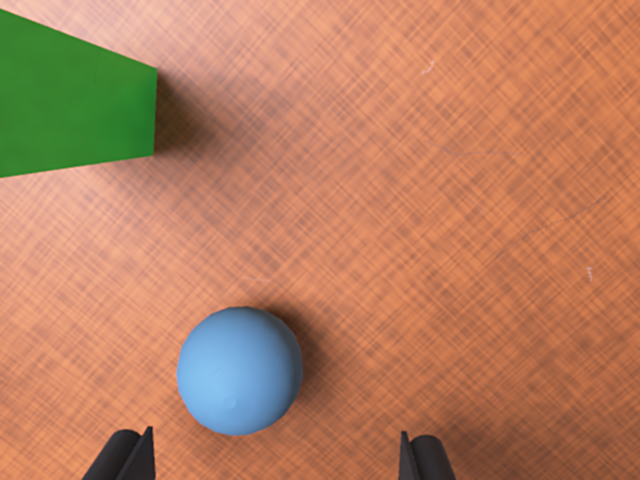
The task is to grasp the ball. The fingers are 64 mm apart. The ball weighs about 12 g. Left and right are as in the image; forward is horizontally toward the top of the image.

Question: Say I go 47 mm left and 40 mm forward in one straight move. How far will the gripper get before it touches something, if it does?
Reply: About 38 mm
